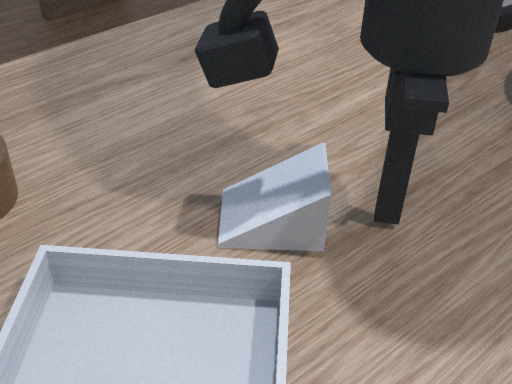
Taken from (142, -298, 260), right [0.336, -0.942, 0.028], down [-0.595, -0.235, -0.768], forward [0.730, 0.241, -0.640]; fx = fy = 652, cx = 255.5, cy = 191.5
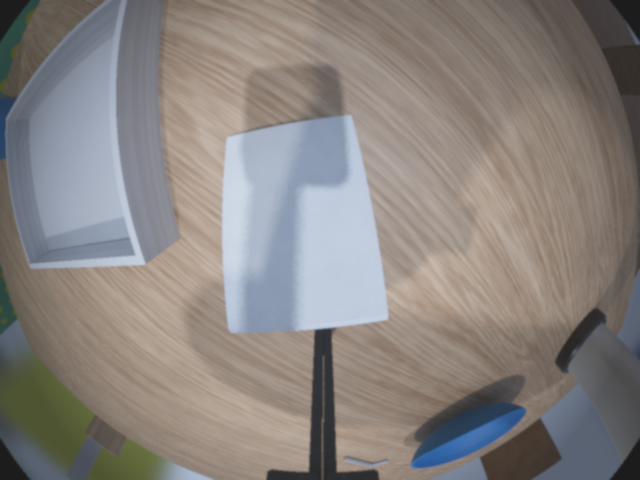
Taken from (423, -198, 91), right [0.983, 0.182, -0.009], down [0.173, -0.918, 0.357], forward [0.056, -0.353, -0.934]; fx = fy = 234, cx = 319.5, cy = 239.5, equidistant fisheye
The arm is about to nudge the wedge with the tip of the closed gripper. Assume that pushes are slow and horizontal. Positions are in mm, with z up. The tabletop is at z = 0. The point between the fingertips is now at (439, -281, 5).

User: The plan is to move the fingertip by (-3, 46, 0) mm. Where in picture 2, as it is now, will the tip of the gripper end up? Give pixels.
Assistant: (336, 253)

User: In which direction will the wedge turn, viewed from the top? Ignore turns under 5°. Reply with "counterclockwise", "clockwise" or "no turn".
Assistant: counterclockwise

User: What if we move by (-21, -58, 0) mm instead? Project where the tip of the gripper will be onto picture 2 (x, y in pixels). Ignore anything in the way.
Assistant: (275, 389)
